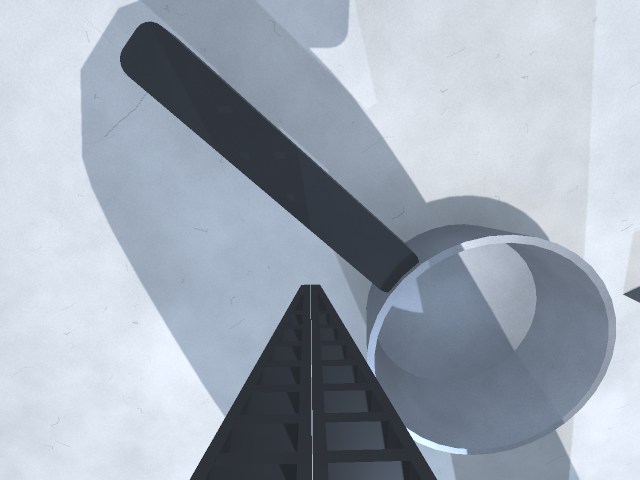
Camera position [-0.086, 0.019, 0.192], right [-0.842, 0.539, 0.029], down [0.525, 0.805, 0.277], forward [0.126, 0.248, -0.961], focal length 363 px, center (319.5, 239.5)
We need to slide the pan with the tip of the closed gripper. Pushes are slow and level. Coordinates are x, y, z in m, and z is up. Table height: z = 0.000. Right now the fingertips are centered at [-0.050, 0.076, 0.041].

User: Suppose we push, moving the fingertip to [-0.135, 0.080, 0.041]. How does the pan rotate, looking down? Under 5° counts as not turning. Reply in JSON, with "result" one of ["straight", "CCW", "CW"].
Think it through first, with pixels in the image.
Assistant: The push goes from [310, 292] to [484, 197].
In the image, it goes mostly right.
The center of mass is at [449, 309]. Projected to the push's height, it's at [466, 332].
The push's line passes above the center of mass.
Pushing right, above the center of mass, turns it clockwise.
Answer: {"result": "CW"}

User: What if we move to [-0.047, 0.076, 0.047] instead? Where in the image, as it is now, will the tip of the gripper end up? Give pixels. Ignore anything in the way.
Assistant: [305, 301]

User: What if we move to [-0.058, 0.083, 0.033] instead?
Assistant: [333, 289]
